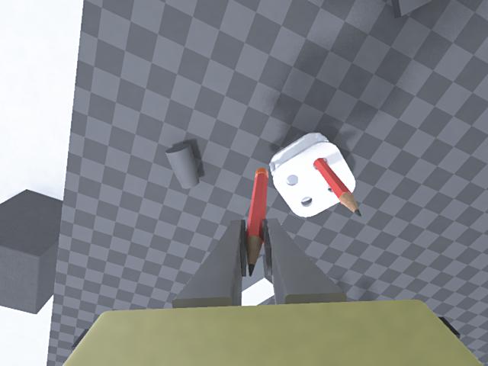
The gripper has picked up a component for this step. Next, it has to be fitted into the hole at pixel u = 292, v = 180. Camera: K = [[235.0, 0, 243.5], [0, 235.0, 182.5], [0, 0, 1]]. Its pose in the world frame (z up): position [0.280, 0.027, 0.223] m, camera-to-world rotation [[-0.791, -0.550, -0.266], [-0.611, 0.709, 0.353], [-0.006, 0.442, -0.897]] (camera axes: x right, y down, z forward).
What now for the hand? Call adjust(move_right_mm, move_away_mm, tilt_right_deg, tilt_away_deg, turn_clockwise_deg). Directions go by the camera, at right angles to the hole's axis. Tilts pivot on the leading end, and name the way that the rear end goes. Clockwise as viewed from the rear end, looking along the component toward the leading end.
adjust(23.2, 21.2, 6, 2, 0)
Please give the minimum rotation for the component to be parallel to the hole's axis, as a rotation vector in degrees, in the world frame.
[4, -5, 0]
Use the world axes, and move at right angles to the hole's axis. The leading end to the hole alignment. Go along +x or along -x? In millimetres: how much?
-x, 30.5 mm
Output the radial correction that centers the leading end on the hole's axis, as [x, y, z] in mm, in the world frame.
[-30.5, -7.4, 0.0]
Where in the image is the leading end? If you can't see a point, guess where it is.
(262, 172)
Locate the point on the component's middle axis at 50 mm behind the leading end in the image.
(258, 204)
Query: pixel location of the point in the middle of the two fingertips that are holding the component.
(254, 230)
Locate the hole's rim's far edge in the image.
(294, 186)
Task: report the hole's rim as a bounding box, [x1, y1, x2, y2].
[286, 174, 299, 186]
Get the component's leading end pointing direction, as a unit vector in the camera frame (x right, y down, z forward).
[0.11, -0.45, 0.89]
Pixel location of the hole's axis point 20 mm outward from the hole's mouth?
(297, 191)
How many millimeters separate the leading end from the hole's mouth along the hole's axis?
11.5 mm
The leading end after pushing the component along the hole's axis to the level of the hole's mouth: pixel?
(261, 167)
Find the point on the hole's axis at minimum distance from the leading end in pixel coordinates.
(295, 186)
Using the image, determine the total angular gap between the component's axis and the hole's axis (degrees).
6°
